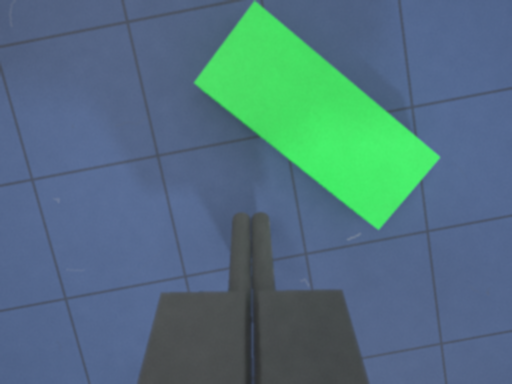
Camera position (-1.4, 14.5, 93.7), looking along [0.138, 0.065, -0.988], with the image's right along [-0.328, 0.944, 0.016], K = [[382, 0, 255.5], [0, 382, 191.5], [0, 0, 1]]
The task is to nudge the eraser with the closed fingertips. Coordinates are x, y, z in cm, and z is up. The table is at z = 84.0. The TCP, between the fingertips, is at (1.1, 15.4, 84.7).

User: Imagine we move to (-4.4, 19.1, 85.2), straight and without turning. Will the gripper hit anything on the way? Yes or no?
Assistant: Yes

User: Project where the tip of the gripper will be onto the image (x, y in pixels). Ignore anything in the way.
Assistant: (495, 71)

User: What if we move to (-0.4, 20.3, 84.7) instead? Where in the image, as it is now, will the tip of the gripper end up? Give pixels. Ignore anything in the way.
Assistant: (462, 251)

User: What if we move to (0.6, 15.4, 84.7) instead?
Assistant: (258, 224)

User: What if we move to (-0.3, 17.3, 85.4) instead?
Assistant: (356, 226)
